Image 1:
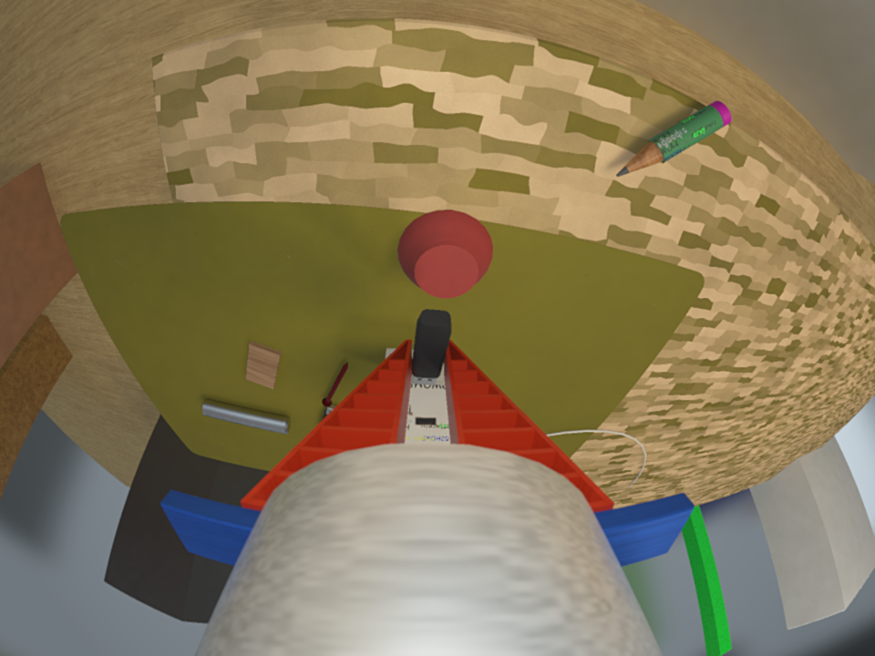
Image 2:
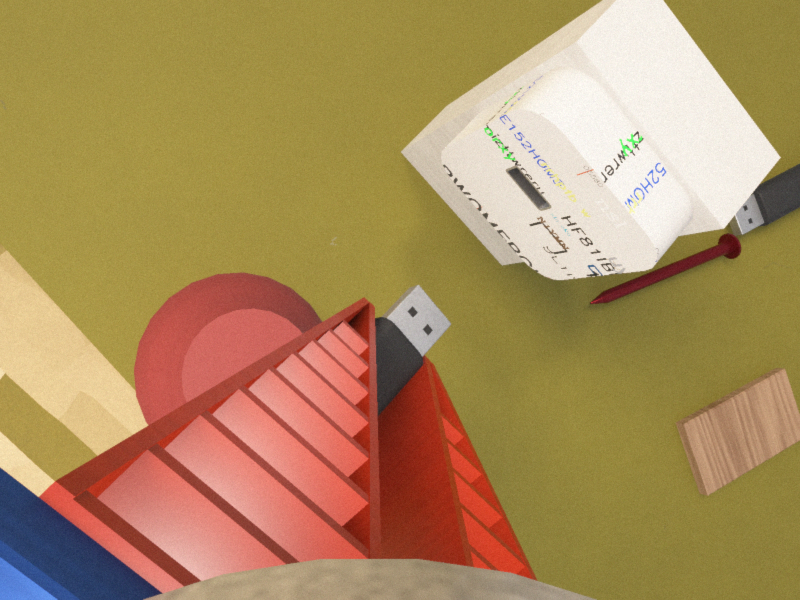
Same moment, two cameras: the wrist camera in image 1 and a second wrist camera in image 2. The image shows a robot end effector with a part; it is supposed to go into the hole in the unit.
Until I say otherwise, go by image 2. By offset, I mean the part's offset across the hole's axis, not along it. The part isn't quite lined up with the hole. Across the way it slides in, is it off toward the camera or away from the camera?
away
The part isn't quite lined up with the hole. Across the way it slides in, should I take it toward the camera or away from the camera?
toward
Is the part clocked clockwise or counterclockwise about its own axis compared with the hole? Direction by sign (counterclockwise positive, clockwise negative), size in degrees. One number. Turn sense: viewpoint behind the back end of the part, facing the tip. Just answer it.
0
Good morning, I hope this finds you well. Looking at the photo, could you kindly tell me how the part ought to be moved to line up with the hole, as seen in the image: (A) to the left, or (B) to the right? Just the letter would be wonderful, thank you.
A
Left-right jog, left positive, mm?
1.5 mm
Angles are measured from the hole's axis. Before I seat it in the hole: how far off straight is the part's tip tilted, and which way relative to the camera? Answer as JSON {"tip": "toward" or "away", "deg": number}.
{"tip": "away", "deg": 11}
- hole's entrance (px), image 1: (425, 421)
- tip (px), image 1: (424, 381)
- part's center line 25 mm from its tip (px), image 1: (428, 356)
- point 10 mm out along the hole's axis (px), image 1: (426, 412)
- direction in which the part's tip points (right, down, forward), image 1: [-0.13, 0.59, 0.80]
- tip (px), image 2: (430, 305)
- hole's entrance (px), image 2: (528, 188)
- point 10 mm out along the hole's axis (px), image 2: (502, 217)
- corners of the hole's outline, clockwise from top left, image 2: (507, 171), (517, 167), (550, 206), (539, 209)
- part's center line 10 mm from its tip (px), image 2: (403, 335)
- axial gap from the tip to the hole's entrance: 36.7 mm
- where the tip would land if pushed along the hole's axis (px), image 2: (529, 197)
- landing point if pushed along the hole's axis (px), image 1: (422, 418)
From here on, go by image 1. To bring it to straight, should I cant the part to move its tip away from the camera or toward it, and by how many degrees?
Tip toward the camera, 11°
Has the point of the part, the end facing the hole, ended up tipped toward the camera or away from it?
Away from it
